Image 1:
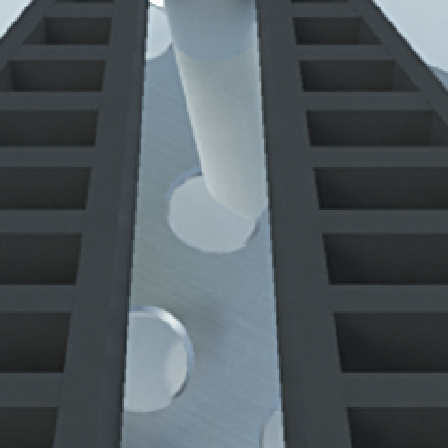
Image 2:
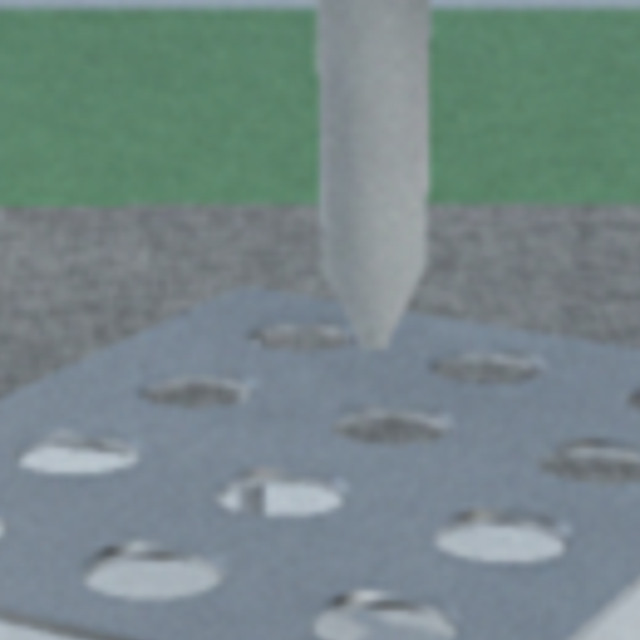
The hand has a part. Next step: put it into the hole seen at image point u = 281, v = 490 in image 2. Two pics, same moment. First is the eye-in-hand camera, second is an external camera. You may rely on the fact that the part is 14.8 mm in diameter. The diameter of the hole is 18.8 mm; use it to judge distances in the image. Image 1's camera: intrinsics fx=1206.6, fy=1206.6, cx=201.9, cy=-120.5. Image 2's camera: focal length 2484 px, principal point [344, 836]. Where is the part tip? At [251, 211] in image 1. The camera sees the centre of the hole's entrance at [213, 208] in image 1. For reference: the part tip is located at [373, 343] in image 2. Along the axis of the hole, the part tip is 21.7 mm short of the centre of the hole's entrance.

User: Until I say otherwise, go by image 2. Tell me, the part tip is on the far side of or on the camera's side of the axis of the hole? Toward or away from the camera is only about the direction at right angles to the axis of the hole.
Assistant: Far side
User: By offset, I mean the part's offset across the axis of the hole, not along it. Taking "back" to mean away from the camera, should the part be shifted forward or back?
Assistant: forward
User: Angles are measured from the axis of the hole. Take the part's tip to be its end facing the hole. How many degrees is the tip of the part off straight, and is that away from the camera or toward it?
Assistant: 15°, away from the camera
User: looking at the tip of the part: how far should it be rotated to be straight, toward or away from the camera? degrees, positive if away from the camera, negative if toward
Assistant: -15°
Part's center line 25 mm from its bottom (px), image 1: [237, 137]
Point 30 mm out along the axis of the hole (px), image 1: [236, 126]
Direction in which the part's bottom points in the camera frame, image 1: [0.13, 0.71, 0.69]
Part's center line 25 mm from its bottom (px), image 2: [373, 187]
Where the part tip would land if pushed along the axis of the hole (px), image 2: [371, 484]
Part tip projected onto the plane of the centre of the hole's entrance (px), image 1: [233, 267]
